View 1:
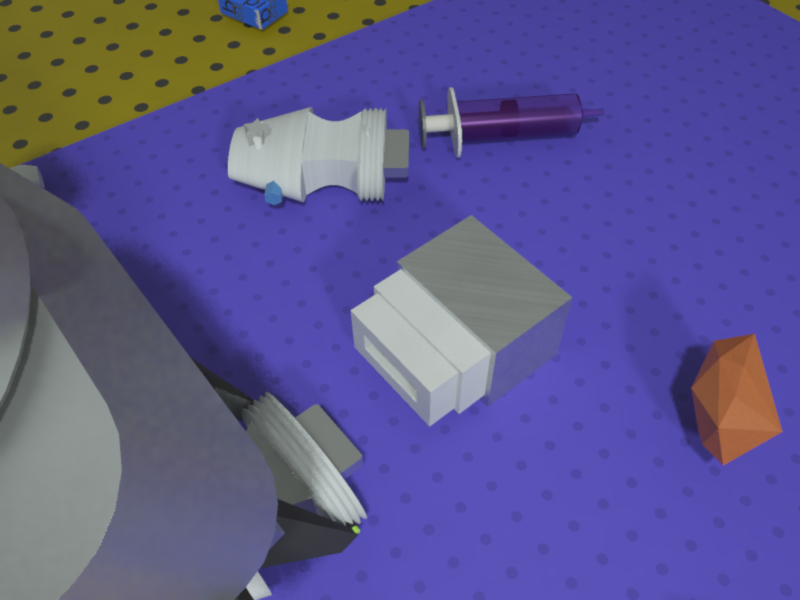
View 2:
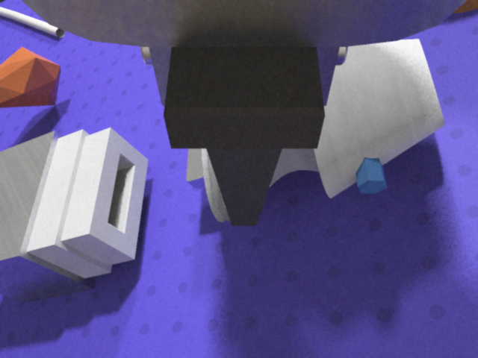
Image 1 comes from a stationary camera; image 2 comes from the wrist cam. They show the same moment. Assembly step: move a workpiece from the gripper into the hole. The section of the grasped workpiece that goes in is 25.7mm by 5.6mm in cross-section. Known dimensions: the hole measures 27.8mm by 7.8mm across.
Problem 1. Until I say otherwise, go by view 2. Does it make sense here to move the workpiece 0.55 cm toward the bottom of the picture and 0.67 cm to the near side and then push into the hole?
Yes. It's already straight, so go ahead.
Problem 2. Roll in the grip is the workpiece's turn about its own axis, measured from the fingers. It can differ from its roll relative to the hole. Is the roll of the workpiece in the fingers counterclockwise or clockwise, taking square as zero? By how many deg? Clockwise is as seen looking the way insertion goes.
0°
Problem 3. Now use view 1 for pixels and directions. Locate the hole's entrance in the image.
[389, 368]
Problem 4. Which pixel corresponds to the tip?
[340, 433]
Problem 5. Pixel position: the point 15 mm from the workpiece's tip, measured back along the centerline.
[302, 459]
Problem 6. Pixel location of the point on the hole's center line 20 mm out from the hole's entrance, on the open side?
[343, 400]
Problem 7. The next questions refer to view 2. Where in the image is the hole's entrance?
[122, 192]
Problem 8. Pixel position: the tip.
[192, 154]
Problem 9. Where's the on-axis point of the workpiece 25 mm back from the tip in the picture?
[257, 134]
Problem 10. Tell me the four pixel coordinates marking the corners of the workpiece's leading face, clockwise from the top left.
[189, 122], [197, 130], [194, 188], [186, 180]
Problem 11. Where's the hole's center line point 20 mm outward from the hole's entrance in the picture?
[169, 178]
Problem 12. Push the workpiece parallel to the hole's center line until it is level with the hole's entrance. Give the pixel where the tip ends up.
[128, 174]
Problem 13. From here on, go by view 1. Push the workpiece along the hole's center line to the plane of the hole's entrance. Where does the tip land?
[405, 387]
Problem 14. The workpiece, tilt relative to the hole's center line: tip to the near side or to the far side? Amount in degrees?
0°
